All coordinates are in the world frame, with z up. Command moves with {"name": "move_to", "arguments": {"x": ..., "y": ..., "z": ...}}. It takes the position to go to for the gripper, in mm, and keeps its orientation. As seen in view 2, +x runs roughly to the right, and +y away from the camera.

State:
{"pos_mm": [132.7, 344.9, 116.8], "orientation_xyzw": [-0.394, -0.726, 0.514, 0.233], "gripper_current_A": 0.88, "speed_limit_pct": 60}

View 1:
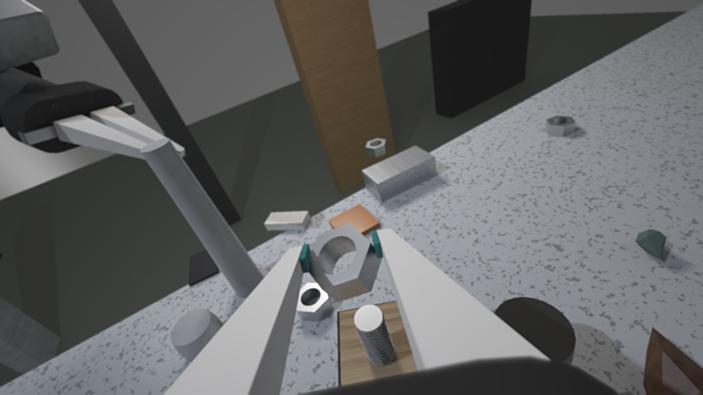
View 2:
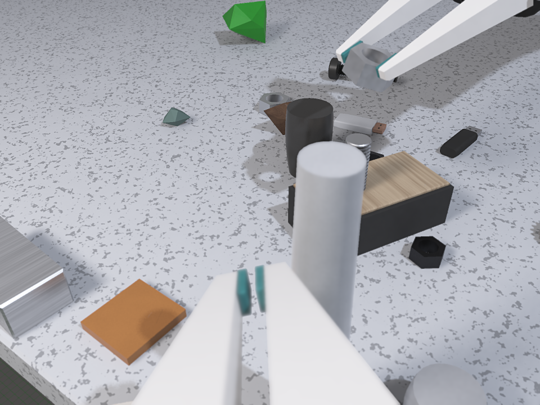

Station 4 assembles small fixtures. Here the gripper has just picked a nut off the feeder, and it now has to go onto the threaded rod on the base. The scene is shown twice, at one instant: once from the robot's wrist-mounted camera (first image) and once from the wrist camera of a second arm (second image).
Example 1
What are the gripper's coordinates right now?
[132.7, 344.9, 116.8]
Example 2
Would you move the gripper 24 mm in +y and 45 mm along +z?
{"name": "move_to", "arguments": {"x": 132.7, "y": 368.9, "z": 161.8}}
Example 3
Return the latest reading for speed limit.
60%
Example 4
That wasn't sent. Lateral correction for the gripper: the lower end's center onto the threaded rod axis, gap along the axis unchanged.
{"name": "move_to", "arguments": {"x": 132.0, "y": 344.1, "z": 116.8}}
